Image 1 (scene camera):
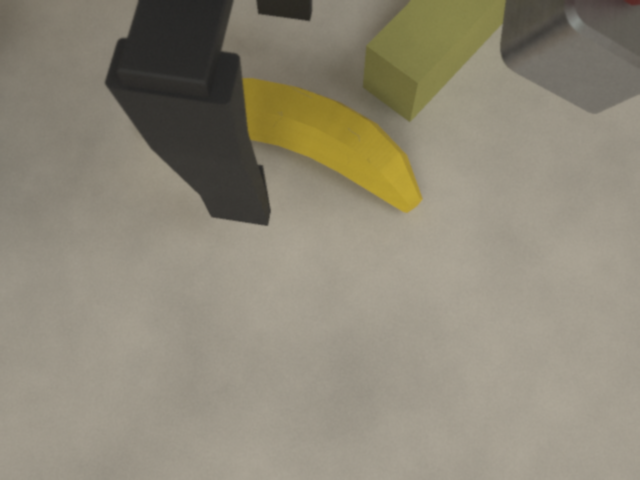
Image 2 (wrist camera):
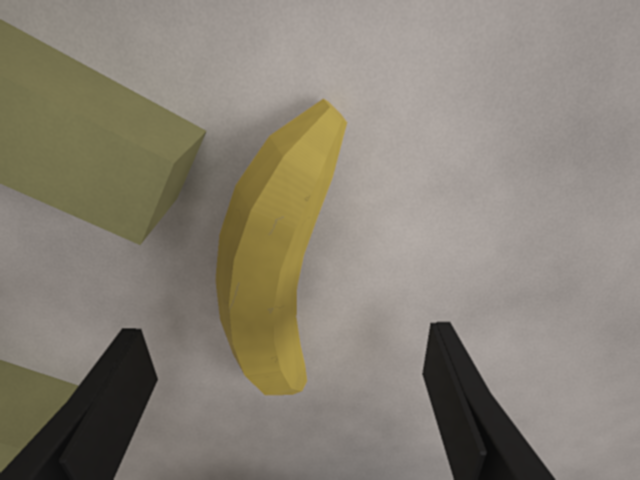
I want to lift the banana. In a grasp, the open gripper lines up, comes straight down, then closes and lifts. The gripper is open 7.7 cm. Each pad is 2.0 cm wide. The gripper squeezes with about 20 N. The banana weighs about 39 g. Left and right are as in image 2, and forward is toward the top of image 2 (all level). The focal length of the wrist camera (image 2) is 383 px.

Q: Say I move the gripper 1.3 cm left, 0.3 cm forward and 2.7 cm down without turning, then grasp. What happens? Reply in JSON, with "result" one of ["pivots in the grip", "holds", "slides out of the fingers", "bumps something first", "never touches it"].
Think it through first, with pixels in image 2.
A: Open fingertips: (141, 286) and (369, 282)
Their height above the table: 0.9 cm
Way in: clear.
The fingers overlap it by 1.4 cm from their tips.
Width at the pads: 2.8 cm
Once gripped, the pads press on it about 5° from head-on.
Weight: about 39 g
Center of mass: (269, 283), 0.4 cm horizontally from the middle of where it's gripped
The pads can hold that.
Answer: {"result": "holds"}
